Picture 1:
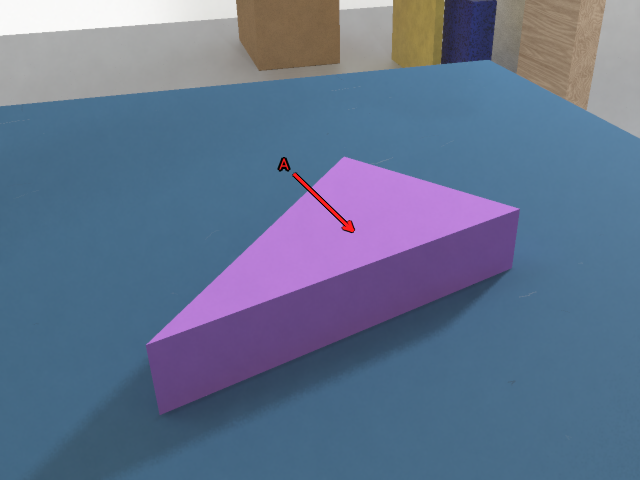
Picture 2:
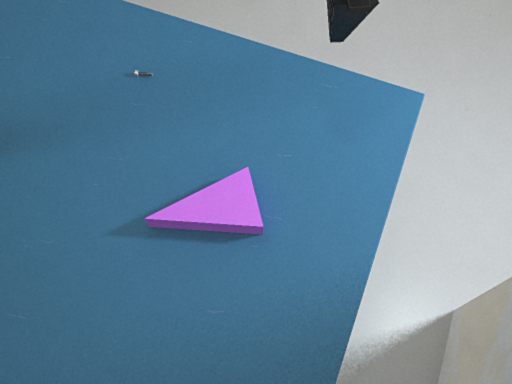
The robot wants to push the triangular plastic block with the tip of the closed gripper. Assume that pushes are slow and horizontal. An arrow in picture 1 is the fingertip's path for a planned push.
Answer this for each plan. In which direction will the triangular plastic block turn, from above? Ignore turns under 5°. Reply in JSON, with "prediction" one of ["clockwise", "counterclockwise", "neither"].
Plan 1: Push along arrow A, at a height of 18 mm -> {"prediction": "clockwise"}
